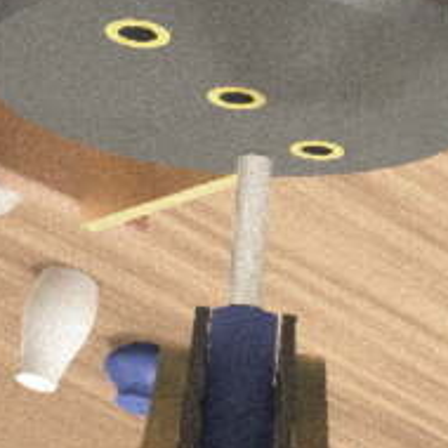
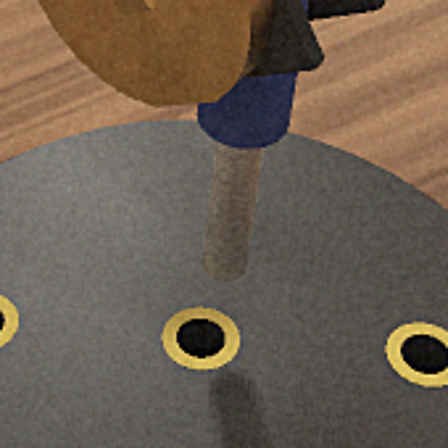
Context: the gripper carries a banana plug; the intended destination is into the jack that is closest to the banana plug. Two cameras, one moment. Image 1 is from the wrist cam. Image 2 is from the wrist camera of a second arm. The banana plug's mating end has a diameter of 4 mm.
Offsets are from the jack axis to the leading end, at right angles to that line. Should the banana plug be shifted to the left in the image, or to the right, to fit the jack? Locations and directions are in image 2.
It should be shifted to the left.
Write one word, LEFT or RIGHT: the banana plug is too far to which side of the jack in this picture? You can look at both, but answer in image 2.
RIGHT
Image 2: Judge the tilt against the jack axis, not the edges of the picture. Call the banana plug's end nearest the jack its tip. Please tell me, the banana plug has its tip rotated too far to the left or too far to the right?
Too far to the left.
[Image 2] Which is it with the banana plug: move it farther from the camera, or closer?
Move it closer to the camera, 2.3 mm.
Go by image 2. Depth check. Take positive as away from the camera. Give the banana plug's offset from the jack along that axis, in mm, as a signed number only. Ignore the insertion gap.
+2.3
